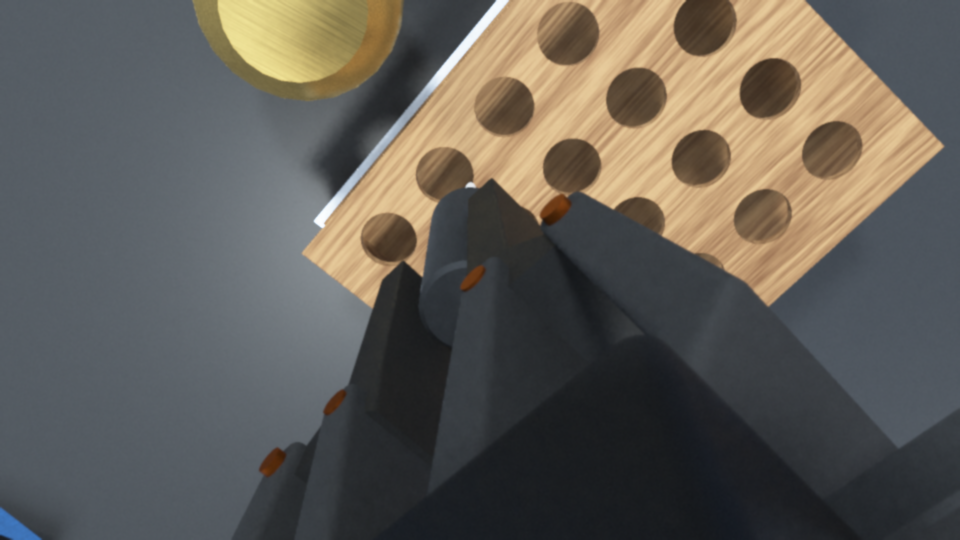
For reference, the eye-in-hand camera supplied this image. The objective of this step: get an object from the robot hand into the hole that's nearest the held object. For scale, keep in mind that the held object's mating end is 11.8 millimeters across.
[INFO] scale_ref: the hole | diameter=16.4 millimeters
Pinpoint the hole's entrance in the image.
(444, 175)
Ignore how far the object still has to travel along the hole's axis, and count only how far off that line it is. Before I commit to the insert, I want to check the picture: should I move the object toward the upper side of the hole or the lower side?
Move it toward the upper side in the picture.
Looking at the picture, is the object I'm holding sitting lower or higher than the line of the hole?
lower
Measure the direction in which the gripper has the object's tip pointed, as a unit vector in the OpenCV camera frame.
[-0.01, -0.39, 0.92]
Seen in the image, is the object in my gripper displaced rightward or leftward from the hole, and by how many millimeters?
Rightward, 7.4 mm
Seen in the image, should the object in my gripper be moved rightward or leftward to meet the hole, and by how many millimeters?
Leftward, 7.4 mm
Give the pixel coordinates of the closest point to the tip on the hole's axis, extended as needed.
(443, 178)
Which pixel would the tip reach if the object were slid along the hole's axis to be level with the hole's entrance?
(471, 183)
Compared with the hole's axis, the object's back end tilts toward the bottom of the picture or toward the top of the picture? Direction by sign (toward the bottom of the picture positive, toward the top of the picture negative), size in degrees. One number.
3
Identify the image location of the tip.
(470, 186)
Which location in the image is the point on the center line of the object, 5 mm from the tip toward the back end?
(470, 192)
